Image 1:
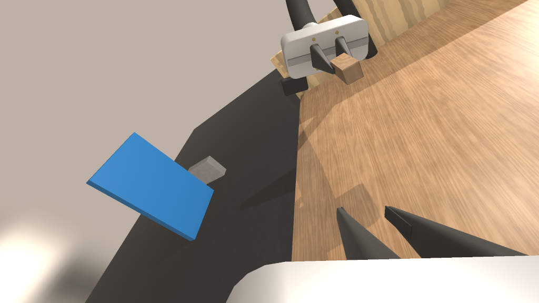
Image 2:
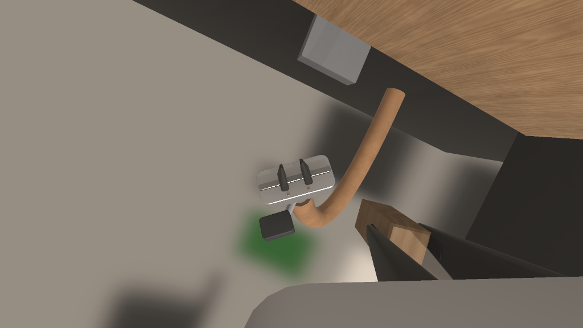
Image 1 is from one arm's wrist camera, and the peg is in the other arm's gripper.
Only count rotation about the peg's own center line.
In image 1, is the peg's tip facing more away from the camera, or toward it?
toward
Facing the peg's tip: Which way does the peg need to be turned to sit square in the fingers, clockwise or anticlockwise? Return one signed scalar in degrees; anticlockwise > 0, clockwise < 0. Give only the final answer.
-15
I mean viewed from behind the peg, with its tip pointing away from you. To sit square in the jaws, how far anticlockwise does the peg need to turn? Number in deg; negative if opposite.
+15
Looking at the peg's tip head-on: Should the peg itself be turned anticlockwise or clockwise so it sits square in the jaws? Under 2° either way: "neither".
clockwise
